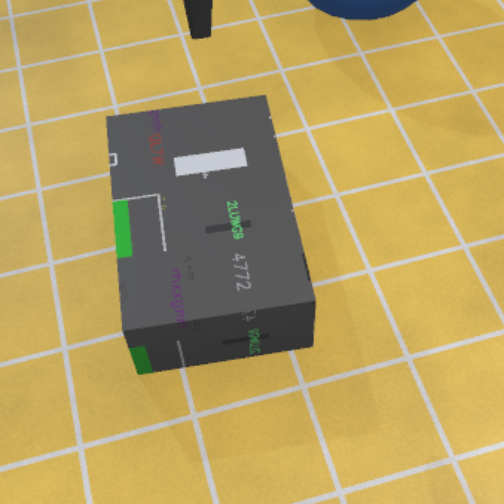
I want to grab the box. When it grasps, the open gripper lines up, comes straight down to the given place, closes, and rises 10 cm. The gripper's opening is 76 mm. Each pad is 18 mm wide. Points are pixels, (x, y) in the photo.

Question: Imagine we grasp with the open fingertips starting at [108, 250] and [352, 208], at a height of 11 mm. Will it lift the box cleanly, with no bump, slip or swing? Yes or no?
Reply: Yes
